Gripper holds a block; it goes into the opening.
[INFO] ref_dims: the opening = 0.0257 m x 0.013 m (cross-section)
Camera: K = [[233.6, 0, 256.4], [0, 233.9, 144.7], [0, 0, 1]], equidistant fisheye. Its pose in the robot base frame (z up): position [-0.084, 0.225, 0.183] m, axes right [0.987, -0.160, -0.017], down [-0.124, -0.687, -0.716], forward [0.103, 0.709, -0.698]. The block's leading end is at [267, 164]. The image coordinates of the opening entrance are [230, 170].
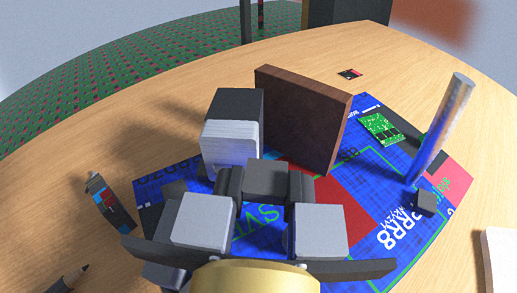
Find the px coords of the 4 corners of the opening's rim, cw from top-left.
[211, 163], [248, 165], [249, 177], [214, 174]
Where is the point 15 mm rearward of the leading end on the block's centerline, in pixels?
[265, 184]
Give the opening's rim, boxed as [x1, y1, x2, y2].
[211, 163, 249, 177]
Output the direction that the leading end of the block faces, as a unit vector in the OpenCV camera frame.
[0.13, -0.70, 0.71]
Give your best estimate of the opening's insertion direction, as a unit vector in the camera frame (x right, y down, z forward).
[0.09, -0.70, 0.71]
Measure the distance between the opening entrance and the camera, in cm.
16.5 cm
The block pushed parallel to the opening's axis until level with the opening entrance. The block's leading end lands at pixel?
[268, 154]
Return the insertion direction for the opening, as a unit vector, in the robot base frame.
[0.25, 0.97, 0.00]
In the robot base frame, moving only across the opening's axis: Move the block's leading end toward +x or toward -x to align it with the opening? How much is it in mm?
-x, 25.5 mm
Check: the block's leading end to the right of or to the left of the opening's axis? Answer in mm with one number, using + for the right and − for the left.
23.5
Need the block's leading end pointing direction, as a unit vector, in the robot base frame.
[0.29, 0.96, 0.00]
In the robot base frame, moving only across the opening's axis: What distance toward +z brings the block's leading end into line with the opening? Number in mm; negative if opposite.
-18.6
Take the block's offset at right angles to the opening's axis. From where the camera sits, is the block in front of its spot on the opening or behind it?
in front
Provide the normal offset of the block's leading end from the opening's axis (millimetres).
32.3 mm
